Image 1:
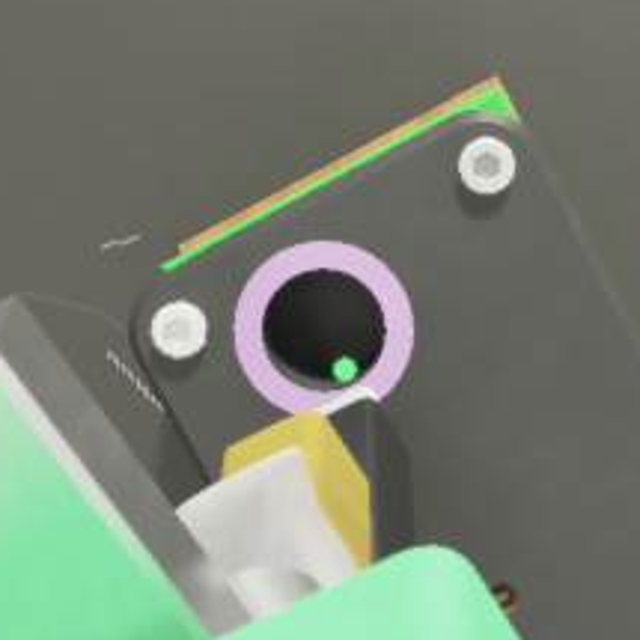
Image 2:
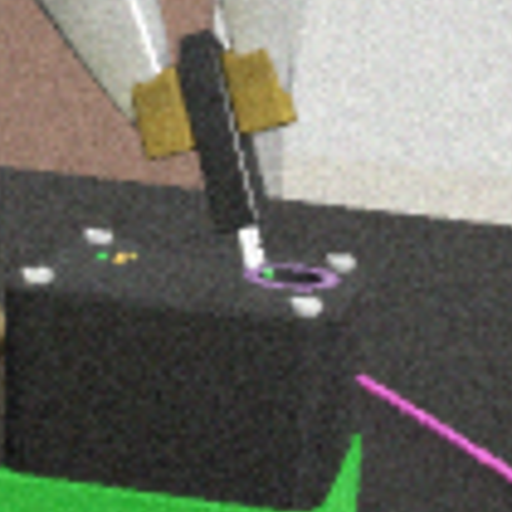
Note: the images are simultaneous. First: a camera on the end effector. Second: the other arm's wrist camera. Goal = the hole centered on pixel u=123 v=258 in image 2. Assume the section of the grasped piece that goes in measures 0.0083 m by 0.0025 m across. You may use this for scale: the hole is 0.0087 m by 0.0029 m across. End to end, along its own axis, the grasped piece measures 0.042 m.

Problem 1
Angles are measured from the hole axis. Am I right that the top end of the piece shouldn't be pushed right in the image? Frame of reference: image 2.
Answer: No
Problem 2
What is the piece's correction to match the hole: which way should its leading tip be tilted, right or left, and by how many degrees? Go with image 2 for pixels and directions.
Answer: Left, 17 degrees
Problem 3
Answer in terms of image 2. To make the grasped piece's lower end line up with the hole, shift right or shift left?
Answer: left
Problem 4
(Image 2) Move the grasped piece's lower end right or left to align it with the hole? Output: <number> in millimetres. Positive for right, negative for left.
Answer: -23.9
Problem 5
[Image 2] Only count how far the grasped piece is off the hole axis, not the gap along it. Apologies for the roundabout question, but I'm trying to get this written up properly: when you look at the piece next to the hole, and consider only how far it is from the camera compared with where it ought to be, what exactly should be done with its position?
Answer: Move it farther from the camera
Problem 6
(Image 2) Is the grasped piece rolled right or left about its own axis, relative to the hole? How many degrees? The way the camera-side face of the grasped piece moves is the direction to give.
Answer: 0°
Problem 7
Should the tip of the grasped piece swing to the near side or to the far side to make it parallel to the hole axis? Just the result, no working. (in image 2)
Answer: far side
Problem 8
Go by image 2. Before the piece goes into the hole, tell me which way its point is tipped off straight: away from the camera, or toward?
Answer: Toward
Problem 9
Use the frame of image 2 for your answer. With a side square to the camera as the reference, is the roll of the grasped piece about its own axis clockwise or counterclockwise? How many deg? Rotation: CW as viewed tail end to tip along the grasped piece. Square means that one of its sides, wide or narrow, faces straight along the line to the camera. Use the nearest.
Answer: Hard to tell from this view: somewhere between 28° clockwise and 22° counterclockwise. A closer look or another angle would help.
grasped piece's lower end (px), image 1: (336, 410)
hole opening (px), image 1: (477, 612)
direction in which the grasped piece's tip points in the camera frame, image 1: [-0.07, -0.41, 0.91]
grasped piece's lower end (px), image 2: (255, 265)
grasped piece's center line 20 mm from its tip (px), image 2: (228, 157)
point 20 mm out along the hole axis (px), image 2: (127, 150)
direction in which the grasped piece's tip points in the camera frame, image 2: [0.25, 0.96, 0.09]
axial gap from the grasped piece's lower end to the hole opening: 0.8 mm
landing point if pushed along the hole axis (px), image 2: (254, 269)
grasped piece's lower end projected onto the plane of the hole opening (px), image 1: (337, 408)
